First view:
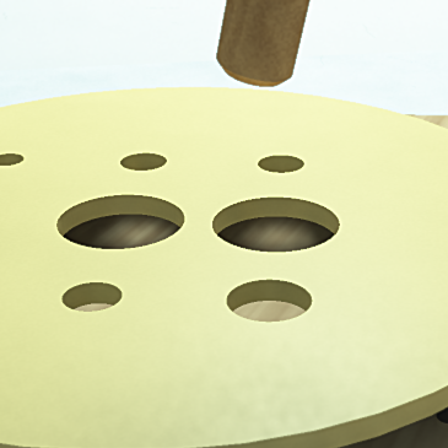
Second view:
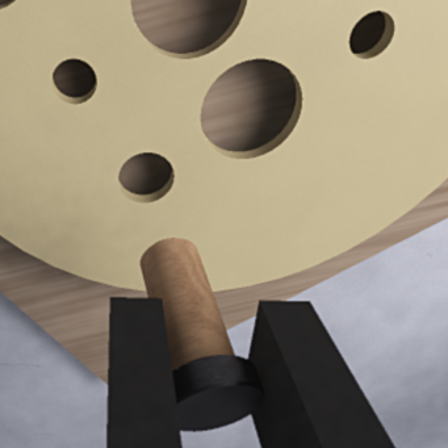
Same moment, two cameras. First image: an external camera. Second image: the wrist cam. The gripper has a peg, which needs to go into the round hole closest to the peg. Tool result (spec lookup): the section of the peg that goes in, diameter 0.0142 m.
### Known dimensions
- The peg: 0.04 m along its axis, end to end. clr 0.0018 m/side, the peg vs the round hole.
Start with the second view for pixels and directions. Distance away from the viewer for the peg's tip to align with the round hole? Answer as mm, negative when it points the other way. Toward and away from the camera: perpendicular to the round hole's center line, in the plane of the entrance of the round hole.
3.5
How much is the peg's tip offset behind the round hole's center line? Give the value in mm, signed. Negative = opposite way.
-3.5
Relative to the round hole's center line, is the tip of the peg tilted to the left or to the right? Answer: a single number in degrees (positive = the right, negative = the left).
-3
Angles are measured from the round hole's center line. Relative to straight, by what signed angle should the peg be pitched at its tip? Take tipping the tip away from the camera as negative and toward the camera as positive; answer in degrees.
-13°
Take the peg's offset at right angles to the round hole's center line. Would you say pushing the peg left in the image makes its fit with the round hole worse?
No
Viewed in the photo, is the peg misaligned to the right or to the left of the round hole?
Right
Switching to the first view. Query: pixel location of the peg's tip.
x=252, y=74
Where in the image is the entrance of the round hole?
x=269, y=299
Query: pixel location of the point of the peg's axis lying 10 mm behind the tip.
x=264, y=18
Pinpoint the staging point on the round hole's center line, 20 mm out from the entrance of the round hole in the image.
x=268, y=208
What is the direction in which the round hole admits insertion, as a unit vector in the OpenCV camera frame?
[0.00, 0.79, 0.61]
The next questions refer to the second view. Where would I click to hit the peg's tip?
x=167, y=253
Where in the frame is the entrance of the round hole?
x=146, y=178
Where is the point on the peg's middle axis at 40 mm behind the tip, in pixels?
x=214, y=407
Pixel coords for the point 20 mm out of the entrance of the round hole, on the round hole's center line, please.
x=154, y=212
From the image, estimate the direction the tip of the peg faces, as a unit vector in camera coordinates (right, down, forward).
[-0.18, -0.75, 0.64]
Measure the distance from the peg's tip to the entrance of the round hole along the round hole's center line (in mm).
44.8 mm
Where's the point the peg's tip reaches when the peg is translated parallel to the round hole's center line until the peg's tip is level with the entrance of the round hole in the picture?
x=146, y=168
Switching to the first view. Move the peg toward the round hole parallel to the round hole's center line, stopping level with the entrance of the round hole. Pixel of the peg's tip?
x=255, y=294
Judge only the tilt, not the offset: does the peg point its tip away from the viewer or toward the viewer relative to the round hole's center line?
away
